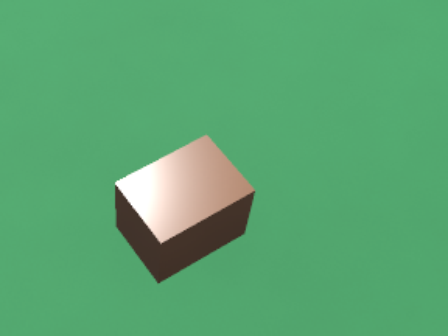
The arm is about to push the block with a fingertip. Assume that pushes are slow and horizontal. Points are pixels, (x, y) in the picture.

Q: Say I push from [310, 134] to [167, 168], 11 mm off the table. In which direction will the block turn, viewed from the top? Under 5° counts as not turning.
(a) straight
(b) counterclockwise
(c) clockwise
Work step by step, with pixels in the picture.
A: In the picture, it goes mostly left.
The center of mass is at [182, 209].
The push's line passes above the center of mass.
Pushing left, above the center of mass, turns it counterclockwise.
Answer: b
